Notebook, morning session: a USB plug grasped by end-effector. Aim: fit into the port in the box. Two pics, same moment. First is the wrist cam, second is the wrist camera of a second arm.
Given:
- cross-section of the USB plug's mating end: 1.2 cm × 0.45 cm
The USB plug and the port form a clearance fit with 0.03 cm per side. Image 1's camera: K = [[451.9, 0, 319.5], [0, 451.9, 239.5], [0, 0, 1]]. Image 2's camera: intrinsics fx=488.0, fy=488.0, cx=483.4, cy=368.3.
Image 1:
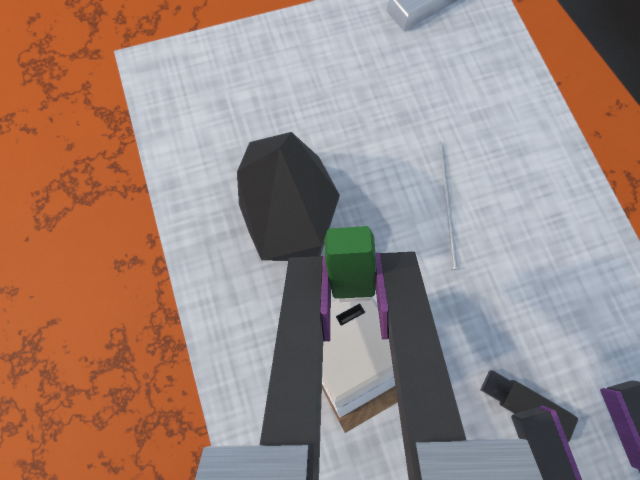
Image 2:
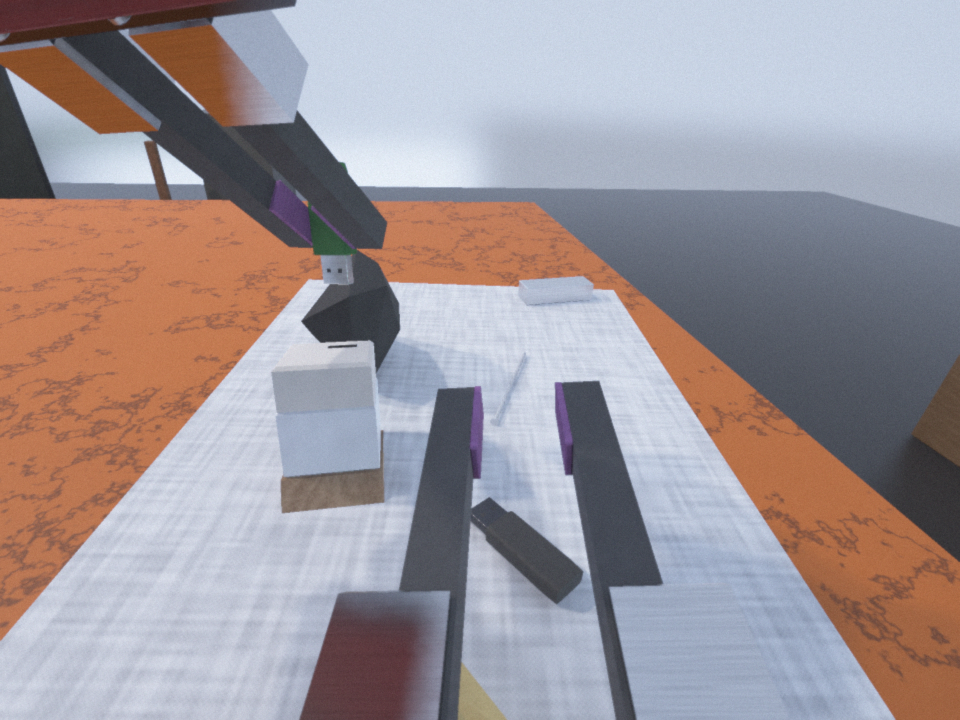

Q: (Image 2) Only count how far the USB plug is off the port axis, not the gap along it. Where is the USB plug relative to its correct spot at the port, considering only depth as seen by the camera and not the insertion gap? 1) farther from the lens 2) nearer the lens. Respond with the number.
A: 2

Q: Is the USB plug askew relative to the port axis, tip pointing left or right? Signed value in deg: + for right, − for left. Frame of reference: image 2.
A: 1

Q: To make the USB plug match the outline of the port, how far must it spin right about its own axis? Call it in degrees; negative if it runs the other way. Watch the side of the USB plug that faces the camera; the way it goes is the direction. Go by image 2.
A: 27

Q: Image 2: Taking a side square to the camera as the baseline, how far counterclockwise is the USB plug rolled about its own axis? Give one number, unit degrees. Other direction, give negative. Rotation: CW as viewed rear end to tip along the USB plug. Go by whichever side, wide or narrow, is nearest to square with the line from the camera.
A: -33

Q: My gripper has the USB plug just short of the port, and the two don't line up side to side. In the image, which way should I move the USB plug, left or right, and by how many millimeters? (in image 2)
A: Left, 1 mm

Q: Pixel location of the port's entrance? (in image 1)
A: (350, 314)

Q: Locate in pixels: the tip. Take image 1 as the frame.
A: (354, 296)

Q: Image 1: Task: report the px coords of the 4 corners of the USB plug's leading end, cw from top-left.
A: (338, 291), (369, 290), (370, 301), (339, 302)

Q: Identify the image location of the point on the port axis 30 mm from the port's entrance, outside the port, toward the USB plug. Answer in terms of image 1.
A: (348, 289)

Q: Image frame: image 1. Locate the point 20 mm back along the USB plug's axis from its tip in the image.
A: (352, 276)

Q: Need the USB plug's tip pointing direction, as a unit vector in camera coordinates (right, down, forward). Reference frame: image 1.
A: [0.10, 0.46, 0.88]

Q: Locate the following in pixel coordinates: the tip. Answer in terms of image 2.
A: (338, 283)

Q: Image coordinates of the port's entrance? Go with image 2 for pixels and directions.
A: (342, 346)

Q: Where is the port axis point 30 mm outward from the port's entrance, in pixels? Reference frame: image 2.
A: (336, 278)

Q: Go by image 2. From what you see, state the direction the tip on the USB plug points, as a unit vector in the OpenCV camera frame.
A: [0.02, 0.96, 0.29]

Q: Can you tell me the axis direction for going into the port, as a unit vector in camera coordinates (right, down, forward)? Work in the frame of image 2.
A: [0.00, 0.96, 0.29]

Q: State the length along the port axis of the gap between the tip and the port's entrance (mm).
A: 28

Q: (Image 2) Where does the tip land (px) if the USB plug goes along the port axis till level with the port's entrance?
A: (344, 347)

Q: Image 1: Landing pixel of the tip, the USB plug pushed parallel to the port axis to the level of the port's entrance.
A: (355, 318)

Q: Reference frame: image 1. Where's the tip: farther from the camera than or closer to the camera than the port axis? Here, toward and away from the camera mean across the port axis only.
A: closer

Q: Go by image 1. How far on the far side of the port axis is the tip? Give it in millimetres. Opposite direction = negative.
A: -2
